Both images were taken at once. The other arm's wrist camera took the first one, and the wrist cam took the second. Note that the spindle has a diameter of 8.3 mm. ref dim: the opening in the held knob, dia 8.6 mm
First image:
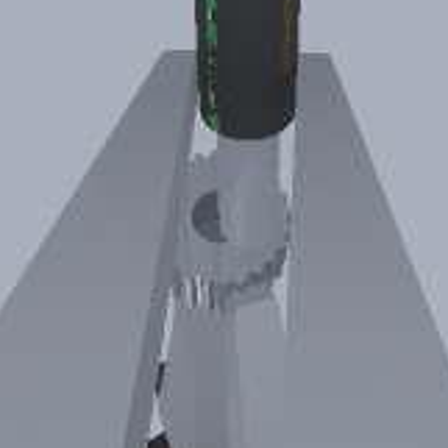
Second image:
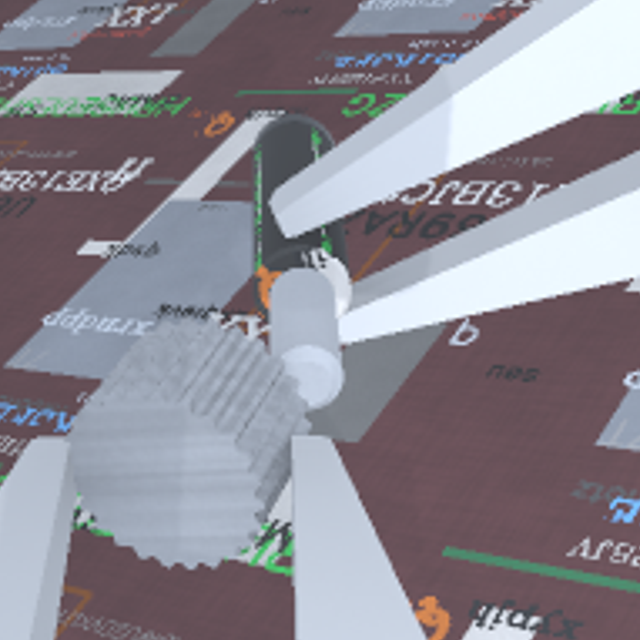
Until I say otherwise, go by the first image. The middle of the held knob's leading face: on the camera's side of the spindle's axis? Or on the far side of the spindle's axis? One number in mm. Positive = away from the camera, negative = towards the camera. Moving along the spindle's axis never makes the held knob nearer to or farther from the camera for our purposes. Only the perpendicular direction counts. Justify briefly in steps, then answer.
The first image: leading end at (219, 216), spindle at (248, 231)
The second image: leading end at (215, 406), spindle at (307, 383)
Let g be the gap along the axis, d the offset away from the first image's camera, and s the offset to the right in the first image
s ≈ -4.2 mm
In the first image it looks -2.4 mm out along the axis: 0.65 g - 0.76 d - 0.01 s = -2.4
In the second image it looks -10.1 mm across the axis (right is positive): -0.97 d + 0.24 s = -10.1
Solving: g = 7.2 mm, d = 9.4 mm
Answer: 9.4
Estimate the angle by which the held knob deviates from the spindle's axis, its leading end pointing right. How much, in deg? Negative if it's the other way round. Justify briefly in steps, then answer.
Leading end at (219, 216)
10 mm back along its center line: (219, 238)
If it were straight, that would be at (221, 257)
The difference has a component of 1.1 px left
At about 6.36 px/mm, that's 1.1 / 6.36 = 0.2 mm
Its tail end leans asin(0.2 / 10) = 1° that way, so its leading end points right
Answer: 1
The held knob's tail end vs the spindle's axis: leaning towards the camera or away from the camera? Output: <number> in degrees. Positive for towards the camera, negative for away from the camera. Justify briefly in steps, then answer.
Leading end at (219, 216)
10 mm back along its center line: (219, 238)
If it were straight, that would be at (221, 257)
The difference has a component of 17.3 px away from the camera
At about 4.9 px/mm, that's 17.3 / 4.9 = 3.5 mm
Its tail end leans asin(3.5 / 10) = 20° that way, so its leading end points towards the camera
Answer: -20
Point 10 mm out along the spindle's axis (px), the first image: (249, 275)
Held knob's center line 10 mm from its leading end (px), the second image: (180, 457)
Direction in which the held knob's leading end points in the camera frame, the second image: [0.30, -0.59, 0.75]
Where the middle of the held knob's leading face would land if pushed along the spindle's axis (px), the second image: (216, 374)
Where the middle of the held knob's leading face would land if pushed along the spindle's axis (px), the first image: (218, 183)
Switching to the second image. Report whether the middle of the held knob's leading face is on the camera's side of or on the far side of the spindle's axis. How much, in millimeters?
Camera's side, 1.2 mm
